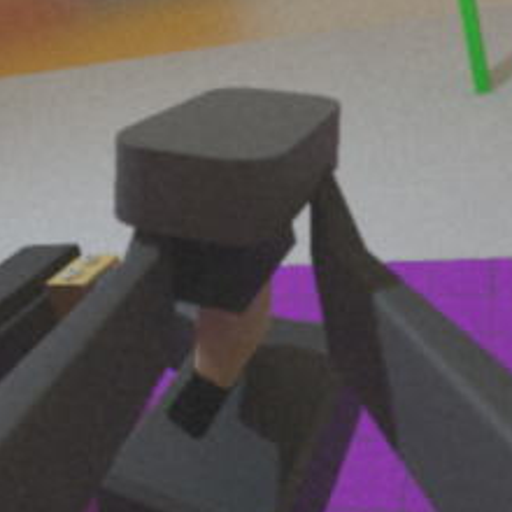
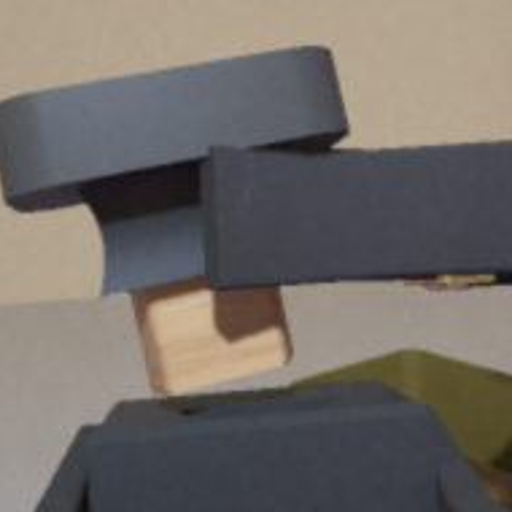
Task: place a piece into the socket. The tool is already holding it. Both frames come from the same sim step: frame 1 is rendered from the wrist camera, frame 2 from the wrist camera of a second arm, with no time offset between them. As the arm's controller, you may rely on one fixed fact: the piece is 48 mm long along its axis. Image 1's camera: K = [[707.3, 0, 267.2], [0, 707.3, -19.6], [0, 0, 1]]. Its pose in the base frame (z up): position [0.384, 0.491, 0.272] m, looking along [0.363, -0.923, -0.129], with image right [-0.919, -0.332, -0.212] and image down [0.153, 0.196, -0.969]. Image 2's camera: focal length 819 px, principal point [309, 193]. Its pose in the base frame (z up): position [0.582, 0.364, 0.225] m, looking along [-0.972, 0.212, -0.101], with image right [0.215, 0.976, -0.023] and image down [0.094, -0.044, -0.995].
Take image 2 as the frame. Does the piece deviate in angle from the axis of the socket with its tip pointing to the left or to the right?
right
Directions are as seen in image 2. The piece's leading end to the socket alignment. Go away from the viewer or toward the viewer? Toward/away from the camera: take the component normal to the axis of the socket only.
toward
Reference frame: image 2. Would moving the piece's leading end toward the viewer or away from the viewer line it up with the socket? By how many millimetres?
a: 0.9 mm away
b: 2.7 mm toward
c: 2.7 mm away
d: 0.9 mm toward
b
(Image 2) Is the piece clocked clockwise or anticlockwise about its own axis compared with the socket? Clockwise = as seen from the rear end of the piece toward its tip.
anticlockwise
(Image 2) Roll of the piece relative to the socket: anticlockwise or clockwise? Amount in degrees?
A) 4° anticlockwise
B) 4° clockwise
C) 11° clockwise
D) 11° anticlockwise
A
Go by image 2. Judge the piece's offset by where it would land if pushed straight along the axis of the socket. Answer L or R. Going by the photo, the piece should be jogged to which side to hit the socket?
R
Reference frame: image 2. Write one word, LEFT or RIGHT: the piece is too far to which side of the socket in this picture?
LEFT
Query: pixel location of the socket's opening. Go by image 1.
[210, 384]
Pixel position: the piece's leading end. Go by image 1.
[233, 351]
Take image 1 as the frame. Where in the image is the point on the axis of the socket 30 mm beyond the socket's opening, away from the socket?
[204, 246]
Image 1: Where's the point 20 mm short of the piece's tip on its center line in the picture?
[236, 253]
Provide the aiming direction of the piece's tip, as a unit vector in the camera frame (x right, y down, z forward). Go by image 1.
[-0.03, 1.00, 0.05]
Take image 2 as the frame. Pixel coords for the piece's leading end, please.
[227, 377]
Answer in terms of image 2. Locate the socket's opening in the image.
[258, 408]
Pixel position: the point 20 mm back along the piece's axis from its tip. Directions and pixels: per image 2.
[200, 256]
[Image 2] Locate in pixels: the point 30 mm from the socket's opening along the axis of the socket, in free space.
[247, 219]
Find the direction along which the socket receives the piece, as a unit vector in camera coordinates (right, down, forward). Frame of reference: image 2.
[0.07, 0.99, -0.10]
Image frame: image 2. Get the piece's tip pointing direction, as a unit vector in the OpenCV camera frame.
[0.22, 0.97, -0.07]
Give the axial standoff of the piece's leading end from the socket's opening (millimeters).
4.8
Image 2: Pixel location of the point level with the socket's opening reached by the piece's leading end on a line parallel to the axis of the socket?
[228, 407]
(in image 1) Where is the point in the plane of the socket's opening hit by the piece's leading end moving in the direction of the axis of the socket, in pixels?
[233, 372]
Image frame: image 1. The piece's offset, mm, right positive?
4.7 mm
